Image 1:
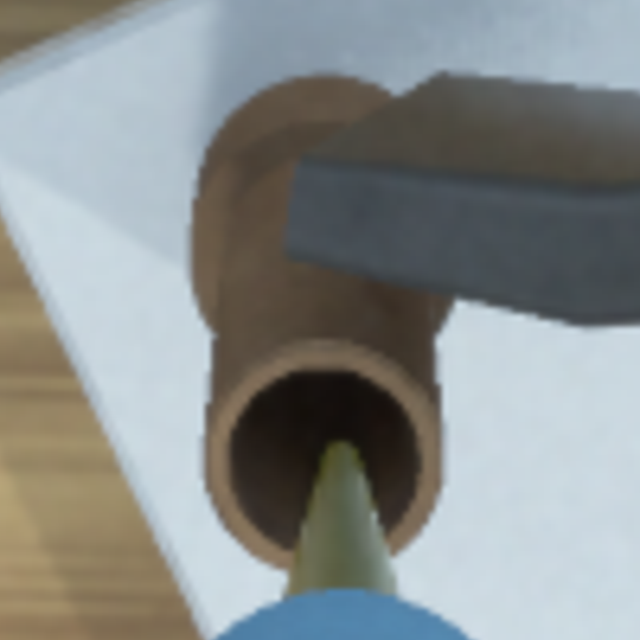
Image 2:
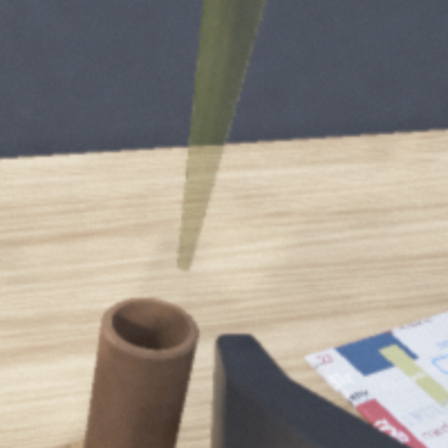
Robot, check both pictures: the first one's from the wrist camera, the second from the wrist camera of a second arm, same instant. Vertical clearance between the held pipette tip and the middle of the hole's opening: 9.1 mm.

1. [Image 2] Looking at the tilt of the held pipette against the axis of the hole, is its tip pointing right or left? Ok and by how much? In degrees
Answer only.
0 deg
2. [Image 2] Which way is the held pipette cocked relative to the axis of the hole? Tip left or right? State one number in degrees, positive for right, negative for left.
0
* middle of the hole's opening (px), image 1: x=323, y=462
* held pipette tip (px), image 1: x=341, y=459
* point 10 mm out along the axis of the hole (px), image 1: x=323, y=514
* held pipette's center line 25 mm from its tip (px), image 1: x=342, y=603
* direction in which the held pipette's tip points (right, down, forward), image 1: [-0.02, -0.35, 0.94]
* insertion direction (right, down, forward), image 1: [-0.02, -0.35, 0.94]
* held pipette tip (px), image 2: x=183, y=266
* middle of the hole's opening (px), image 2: x=150, y=325
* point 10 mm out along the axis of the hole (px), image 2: x=162, y=256
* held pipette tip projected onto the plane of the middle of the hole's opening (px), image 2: x=171, y=329
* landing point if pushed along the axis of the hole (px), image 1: x=340, y=414
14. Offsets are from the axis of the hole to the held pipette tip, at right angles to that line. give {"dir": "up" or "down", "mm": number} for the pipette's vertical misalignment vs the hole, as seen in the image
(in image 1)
{"dir": "up", "mm": 2.4}
